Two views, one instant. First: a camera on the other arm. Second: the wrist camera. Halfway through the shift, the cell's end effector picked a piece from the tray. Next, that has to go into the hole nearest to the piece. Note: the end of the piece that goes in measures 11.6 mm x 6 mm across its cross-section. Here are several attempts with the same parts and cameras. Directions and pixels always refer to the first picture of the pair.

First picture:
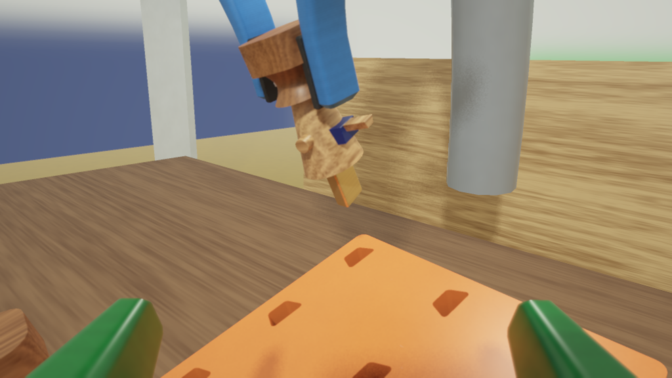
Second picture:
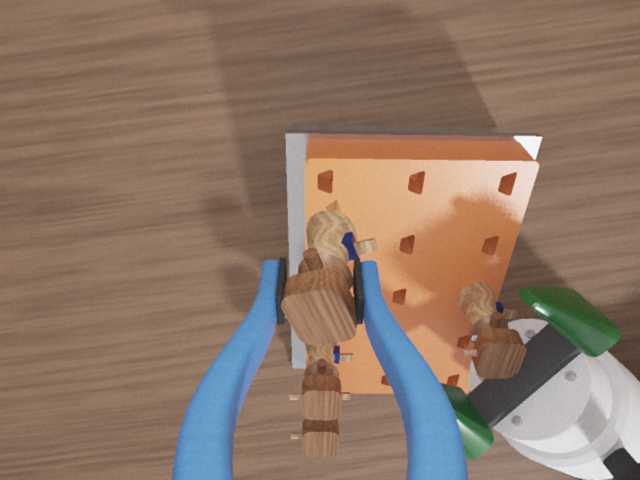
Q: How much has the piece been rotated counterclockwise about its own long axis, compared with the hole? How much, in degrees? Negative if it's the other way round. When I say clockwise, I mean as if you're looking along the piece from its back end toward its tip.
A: 20
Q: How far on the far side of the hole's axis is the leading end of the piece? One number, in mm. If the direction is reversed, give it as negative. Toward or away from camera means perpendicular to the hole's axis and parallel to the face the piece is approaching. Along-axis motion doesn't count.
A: -3

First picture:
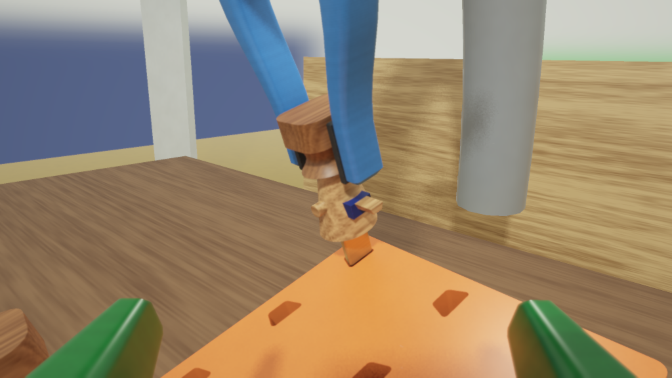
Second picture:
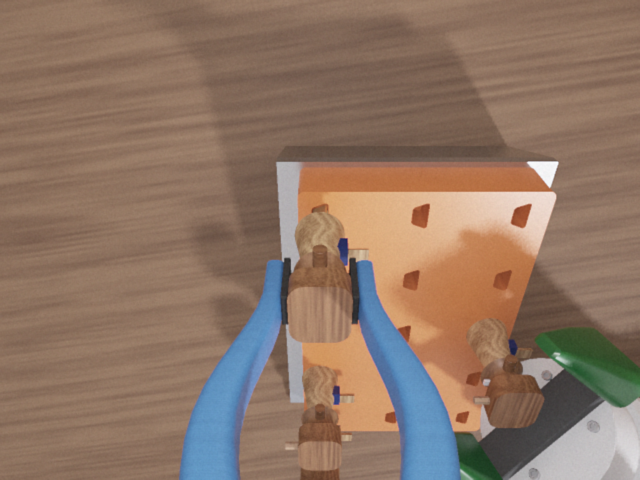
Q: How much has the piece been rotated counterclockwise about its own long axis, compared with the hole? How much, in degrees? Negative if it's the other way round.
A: 0
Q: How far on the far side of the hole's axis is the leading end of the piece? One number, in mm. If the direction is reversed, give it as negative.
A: 0

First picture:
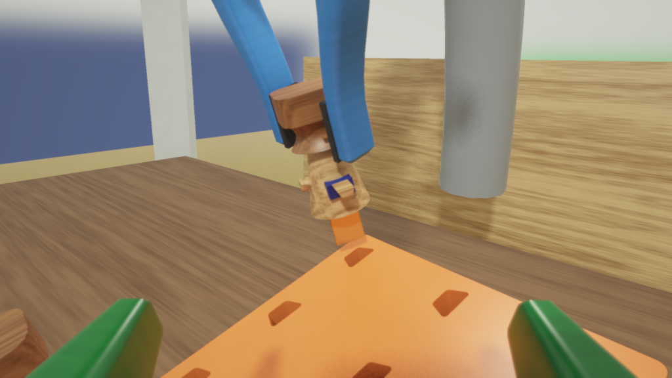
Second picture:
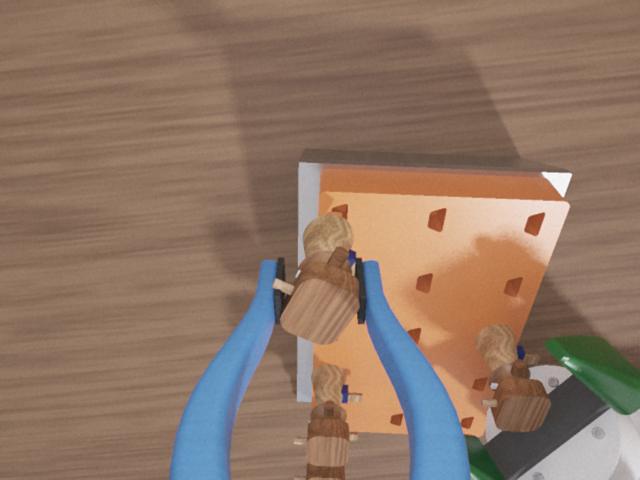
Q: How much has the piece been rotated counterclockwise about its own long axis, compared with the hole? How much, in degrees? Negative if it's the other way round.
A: -24
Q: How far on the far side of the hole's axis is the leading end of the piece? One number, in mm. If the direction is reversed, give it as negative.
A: 4

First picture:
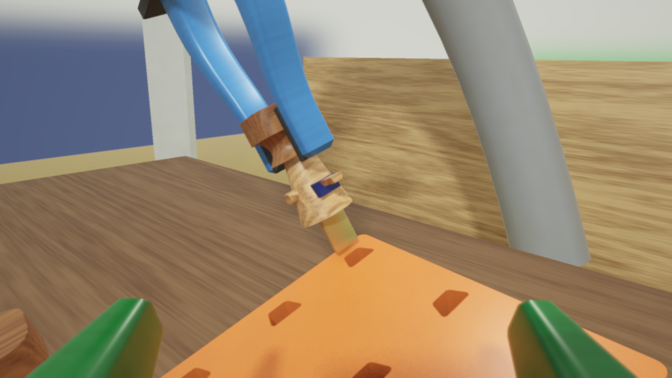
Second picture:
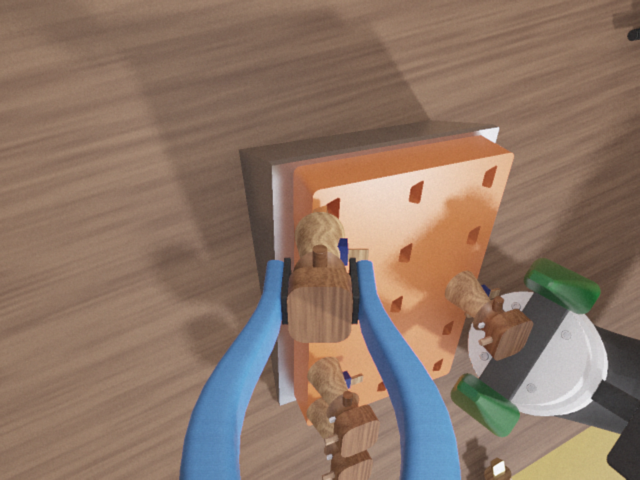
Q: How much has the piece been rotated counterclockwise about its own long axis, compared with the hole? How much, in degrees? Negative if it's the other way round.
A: 2
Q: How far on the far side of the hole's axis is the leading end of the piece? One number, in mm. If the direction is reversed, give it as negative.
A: 6

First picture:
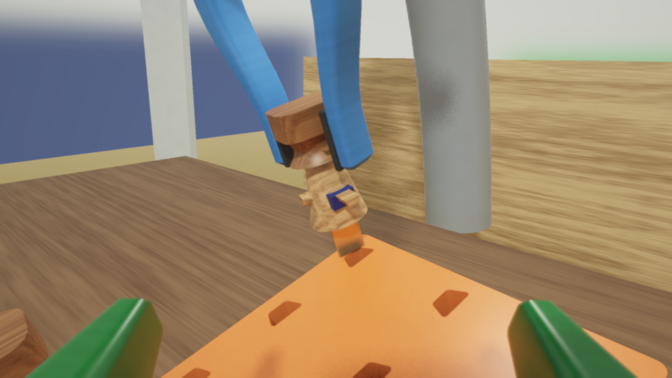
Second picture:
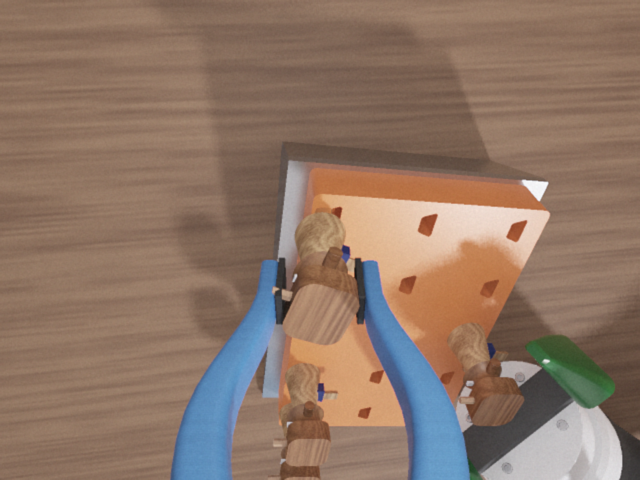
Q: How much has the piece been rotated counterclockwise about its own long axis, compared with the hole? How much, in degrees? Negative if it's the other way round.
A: -13
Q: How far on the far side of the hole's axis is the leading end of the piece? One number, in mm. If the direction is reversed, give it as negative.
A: 5

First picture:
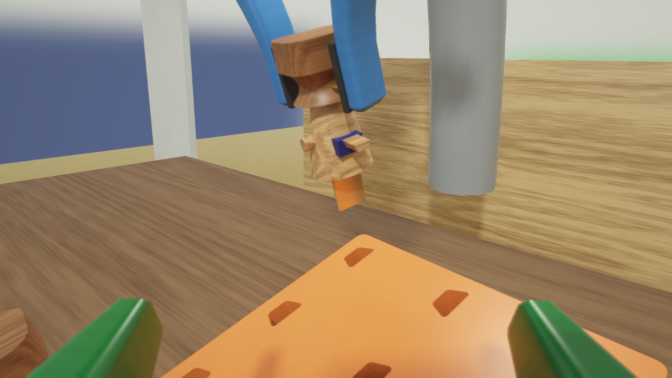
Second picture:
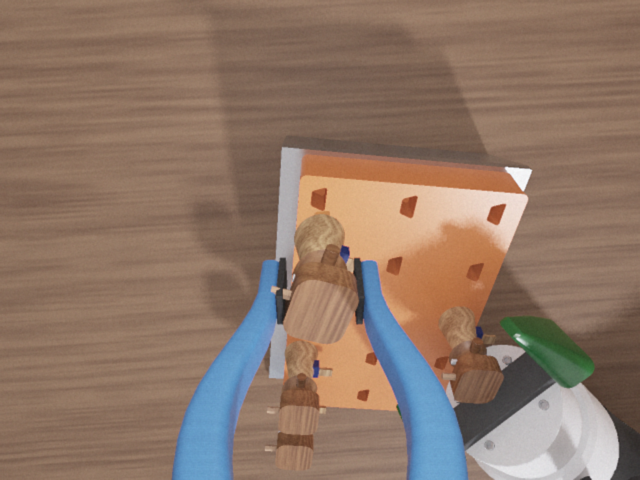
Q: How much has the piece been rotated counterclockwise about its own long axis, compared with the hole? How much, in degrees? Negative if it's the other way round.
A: -12
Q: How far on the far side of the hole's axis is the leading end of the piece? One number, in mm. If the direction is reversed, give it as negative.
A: 1
